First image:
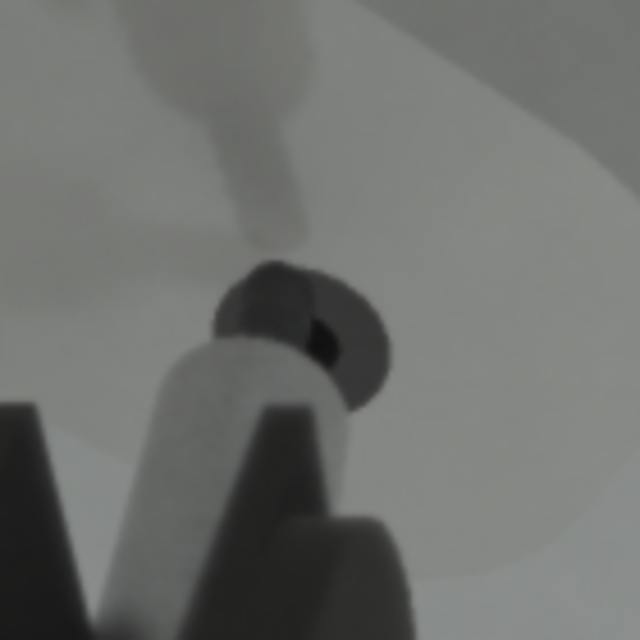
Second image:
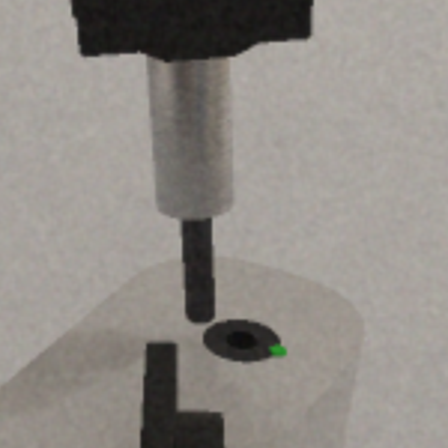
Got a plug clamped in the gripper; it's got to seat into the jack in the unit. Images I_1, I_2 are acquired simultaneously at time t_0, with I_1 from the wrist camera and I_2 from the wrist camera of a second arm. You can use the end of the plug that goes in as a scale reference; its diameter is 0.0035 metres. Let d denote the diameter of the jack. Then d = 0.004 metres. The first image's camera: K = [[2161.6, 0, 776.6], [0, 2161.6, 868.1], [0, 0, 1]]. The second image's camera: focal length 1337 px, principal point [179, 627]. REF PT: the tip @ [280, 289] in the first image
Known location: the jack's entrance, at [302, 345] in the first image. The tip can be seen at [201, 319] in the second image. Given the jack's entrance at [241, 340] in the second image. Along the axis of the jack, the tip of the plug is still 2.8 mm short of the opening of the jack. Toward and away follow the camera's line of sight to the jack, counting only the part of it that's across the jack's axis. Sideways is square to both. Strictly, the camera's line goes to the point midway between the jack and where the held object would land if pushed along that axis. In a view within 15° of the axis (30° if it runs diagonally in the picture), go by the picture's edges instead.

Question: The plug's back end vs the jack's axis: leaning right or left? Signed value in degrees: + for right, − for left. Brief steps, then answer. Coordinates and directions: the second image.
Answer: Tip at [201, 319]
20 mm back along its center line: [192, 149]
If it were straight, that would be at [214, 155]
The difference has a component of 22.3 px left
At about 9.29 px/mm, that's 22.3 / 9.29 = 2.4 mm
Its back end leans asin(2.4 / 20) = 7° that way, so its tip points right
=> -7
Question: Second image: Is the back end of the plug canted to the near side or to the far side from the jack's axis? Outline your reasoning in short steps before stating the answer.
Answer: Tip at [201, 319]
20 mm back along its center line: [192, 149]
If it were straight, that would be at [214, 155]
The difference has a component of 5.6 px to the far side
At about 4.03 px/mm, that's 5.6 / 4.03 = 1.4 mm
Its back end leans asin(1.4 / 20) = 4° that way, so its tip points to the near side
=> Far side
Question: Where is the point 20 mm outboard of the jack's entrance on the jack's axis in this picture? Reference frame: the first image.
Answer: [234, 583]
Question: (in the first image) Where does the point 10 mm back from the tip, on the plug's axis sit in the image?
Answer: [261, 383]
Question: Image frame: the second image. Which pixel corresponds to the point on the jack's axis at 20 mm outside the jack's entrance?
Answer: [258, 181]
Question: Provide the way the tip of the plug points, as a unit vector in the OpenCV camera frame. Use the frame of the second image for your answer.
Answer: [0.06, 0.77, 0.63]
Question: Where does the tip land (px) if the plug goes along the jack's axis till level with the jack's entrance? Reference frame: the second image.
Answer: [199, 340]
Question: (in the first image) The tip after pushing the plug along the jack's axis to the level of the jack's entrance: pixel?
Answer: [289, 259]
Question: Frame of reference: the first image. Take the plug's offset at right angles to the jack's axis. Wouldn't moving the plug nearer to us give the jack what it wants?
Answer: No
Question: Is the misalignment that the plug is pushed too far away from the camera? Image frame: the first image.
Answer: No
